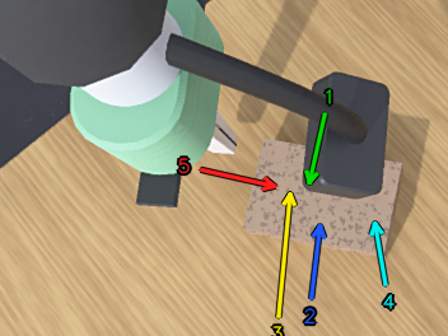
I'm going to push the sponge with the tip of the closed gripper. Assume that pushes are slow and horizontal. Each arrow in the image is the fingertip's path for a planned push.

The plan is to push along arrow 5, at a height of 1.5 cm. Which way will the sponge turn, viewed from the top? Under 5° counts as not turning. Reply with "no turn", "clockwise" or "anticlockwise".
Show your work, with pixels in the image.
The push goes from [201, 169] to [274, 186].
In the image, it goes mostly right.
The center of mass is at [325, 198].
The push's line passes through the center of mass.
Pushing right, through the center of mass, slides it with almost no turn.
Answer: no turn
